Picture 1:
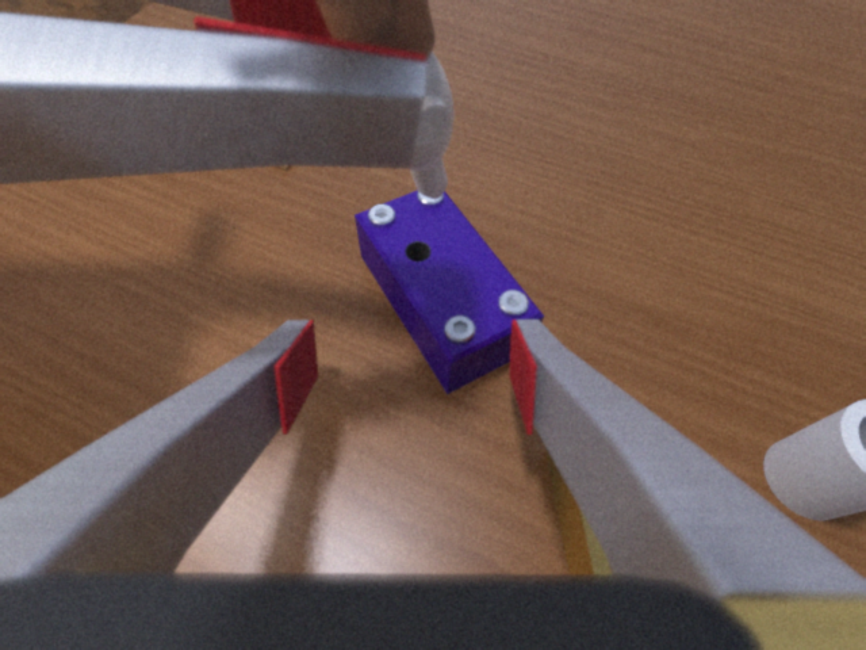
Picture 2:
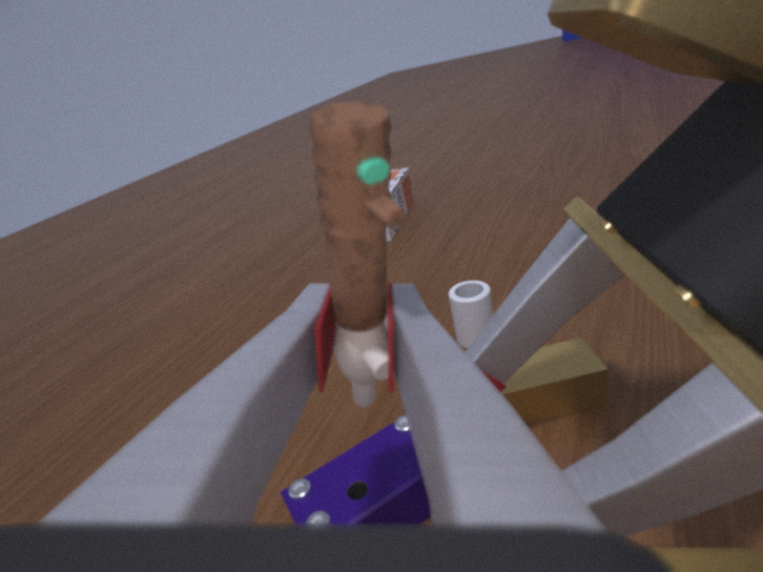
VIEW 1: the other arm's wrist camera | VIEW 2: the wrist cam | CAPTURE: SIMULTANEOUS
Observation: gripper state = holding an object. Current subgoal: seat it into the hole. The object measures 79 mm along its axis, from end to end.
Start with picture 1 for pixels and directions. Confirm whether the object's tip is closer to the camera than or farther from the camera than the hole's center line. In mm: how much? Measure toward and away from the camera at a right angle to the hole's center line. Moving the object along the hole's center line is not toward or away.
Closer, 9.1 mm

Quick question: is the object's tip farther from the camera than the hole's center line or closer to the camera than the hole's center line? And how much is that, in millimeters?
Closer, 9.1 mm

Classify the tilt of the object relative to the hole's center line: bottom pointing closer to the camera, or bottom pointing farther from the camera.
Farther

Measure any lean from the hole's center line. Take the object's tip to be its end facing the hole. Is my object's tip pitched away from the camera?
Yes.

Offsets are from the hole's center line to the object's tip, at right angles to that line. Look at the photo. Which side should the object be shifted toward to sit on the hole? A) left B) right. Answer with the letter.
A

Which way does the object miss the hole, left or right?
right

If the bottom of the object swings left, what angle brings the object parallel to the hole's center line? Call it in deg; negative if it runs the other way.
11.7

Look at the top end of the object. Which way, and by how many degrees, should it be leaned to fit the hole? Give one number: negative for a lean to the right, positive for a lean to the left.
-11.7°

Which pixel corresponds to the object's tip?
[435, 193]

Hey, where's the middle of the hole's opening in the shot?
[418, 251]

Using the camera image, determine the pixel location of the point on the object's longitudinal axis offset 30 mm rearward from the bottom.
[396, 71]

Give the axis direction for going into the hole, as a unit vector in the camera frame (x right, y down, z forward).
[-0.02, 0.51, 0.86]

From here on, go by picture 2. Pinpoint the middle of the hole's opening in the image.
[357, 490]

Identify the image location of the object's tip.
[364, 404]

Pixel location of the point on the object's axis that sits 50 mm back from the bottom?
[357, 256]

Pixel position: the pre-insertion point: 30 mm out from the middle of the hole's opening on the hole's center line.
[329, 416]

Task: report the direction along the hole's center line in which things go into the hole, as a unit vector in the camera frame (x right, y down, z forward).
[0.22, 0.86, 0.46]

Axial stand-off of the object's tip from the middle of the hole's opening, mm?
28.7 mm

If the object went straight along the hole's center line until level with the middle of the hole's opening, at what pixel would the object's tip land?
[387, 475]

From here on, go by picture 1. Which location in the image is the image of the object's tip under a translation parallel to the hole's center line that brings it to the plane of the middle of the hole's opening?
[432, 281]

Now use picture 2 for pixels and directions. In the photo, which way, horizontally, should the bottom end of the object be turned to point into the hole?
Right

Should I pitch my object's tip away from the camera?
No.

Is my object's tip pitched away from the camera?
Yes.
